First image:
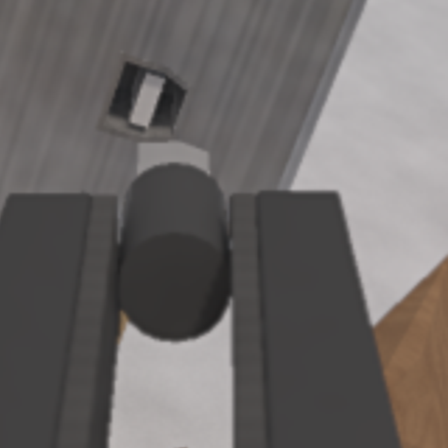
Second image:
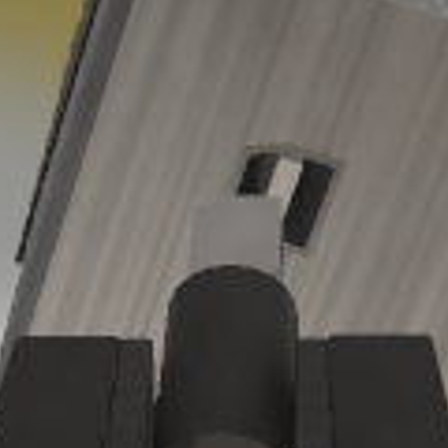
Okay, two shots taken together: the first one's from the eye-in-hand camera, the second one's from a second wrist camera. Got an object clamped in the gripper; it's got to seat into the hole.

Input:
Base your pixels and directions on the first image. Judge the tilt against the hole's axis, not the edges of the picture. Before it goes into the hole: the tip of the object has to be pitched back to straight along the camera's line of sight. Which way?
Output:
Toward the lens
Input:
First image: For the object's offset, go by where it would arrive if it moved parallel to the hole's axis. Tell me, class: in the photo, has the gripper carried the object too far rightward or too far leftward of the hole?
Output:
It has carried it too far rightward.
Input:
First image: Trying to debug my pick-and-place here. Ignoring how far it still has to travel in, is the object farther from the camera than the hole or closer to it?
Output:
Farther
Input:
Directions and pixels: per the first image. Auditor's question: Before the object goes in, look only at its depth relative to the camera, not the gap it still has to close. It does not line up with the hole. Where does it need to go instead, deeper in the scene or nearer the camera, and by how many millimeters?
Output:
Nearer the camera, 2.2 mm
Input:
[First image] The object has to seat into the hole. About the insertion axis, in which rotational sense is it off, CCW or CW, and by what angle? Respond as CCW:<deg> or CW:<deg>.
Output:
CCW:19
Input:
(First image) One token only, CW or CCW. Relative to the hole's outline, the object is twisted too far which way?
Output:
CCW
